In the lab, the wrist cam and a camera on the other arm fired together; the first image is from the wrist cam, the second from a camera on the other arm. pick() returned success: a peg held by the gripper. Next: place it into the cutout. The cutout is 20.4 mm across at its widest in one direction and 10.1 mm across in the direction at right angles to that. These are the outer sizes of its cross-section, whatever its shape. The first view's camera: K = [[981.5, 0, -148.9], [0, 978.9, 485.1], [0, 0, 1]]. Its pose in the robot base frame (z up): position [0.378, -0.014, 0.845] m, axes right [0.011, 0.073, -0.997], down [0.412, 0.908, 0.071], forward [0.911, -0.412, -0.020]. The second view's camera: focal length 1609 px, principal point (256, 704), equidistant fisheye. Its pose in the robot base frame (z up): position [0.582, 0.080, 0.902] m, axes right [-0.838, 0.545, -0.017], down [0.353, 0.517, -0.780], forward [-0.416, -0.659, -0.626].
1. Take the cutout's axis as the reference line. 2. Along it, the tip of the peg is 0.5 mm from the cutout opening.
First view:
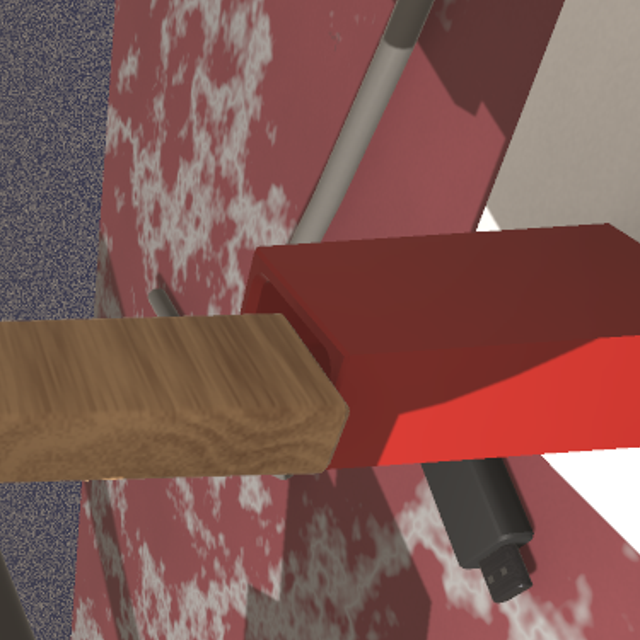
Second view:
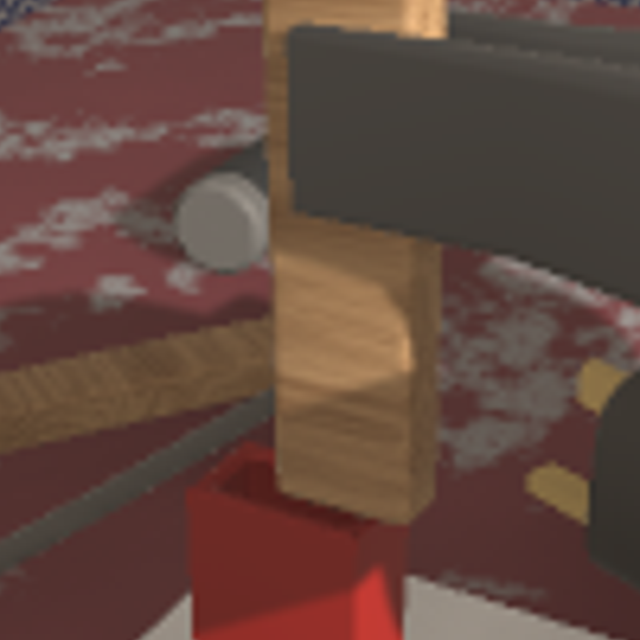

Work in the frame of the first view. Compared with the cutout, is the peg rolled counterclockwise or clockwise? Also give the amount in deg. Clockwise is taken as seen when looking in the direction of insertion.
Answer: 1.3° clockwise

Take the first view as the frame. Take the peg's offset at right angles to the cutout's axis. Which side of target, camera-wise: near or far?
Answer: Near.

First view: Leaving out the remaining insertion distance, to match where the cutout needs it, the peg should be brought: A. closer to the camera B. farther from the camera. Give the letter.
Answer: B

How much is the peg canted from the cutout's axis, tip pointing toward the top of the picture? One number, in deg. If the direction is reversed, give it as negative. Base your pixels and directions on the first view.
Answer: -2.3

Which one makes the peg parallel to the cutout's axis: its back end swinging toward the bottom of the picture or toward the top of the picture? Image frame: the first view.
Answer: down
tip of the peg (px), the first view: (306, 390)
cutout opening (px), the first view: (280, 353)
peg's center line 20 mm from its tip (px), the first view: (129, 395)
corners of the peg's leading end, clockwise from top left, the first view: (286, 318), (350, 409), (328, 467), (269, 373)
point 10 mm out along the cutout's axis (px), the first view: (197, 359)
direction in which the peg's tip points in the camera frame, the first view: [1.00, -0.03, 0.01]
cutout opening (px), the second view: (298, 486)
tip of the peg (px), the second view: (356, 497)
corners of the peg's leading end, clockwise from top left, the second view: (282, 493), (311, 469), (430, 501), (403, 527)
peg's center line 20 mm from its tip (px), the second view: (355, 358)
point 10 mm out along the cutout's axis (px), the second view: (298, 420)
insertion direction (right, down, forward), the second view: [0.02, 0.78, 0.63]
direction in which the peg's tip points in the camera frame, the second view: [0.03, 0.80, 0.59]
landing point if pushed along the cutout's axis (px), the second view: (356, 501)
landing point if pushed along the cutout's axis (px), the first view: (311, 389)

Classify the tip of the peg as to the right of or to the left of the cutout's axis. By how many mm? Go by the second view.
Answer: 7.6 mm right

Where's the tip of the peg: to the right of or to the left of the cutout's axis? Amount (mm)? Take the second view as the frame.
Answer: 7.6 mm right

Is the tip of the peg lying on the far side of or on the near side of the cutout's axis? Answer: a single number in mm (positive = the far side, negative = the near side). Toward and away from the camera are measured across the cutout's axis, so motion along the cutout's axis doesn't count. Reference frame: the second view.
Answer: -3.6
